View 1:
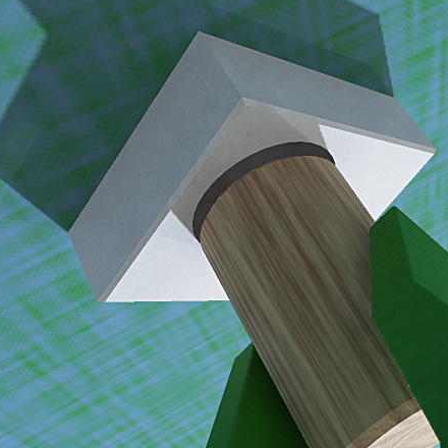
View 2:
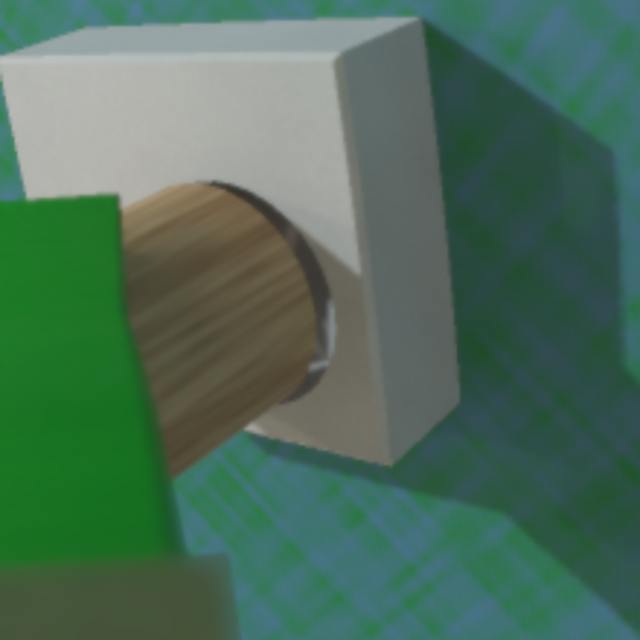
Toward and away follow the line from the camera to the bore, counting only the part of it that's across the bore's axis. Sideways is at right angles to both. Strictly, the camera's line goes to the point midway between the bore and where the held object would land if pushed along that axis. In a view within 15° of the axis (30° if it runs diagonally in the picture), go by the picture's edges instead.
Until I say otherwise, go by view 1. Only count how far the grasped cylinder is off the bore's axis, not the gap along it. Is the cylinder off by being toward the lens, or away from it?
Away from the lens, 1 mm.

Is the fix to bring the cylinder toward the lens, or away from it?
Toward the lens, 1 mm.

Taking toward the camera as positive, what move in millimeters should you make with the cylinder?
1 mm
